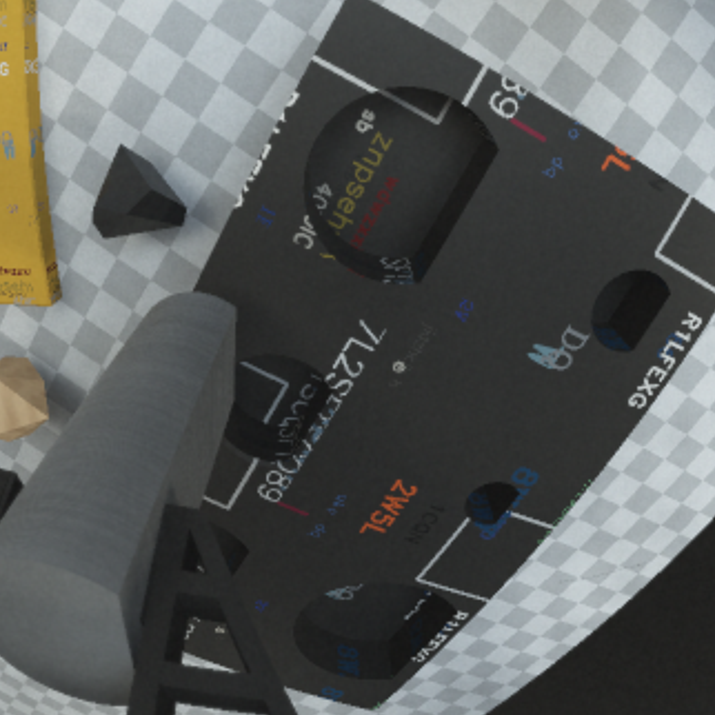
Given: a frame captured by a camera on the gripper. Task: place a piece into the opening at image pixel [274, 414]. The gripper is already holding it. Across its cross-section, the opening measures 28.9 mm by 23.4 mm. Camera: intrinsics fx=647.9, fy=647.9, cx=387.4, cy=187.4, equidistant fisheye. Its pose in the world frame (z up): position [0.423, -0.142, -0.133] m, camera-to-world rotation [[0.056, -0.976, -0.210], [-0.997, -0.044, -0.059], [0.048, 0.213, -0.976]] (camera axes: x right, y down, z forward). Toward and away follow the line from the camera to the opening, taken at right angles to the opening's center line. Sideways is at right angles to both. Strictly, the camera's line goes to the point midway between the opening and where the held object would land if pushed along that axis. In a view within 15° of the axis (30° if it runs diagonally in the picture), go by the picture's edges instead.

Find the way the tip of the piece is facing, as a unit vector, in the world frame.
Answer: [0.00, 0.00, -1.00]
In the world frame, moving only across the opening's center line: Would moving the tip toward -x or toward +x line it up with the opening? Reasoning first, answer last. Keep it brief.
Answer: Move to the right ≈ 19.2 mm, along [-0.30, -0.95, 0.00]
Move away from the viewer ≈ 16.4 mm, along [-0.95, 0.30, 0.00]
x: 19.2 × -0.3 + 16.4 × -0.95 = -21.3 mm
Answer: -x
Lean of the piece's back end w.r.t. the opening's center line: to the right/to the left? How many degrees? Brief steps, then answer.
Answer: Tip at (199, 351)
50 mm back along its center line: (121, 516)
If it were straight, that would be at (121, 516)
The difference has a component of 0.0 px to the right
At about 7.59 px/mm, that's 0.0 / 7.59 = 0.0 mm
Its back end leans asin(0.0 / 50) = 0° that way
Answer: 0°
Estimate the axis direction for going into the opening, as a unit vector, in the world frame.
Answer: [0.00, 0.00, -1.00]
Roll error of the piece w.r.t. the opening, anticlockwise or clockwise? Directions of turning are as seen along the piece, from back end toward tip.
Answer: anticlockwise
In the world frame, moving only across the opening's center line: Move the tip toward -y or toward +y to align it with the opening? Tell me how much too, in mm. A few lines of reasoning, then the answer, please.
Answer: Move to the right ≈ 19.2 mm, along [-0.30, -0.95, 0.00]
Move away from the viewer ≈ 16.4 mm, along [-0.95, 0.30, 0.00]
y: 19.2 × -0.95 + 16.4 × 0.3 = -13.3 mm
Answer: -y, 13.3 mm
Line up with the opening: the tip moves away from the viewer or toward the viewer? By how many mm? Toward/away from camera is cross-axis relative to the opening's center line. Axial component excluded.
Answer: away, 16.4 mm
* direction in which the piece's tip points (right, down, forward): [-0.05, -0.21, 0.98]
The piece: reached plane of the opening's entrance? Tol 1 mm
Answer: no
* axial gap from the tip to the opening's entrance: 12.4 mm
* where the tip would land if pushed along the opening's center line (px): (211, 325)
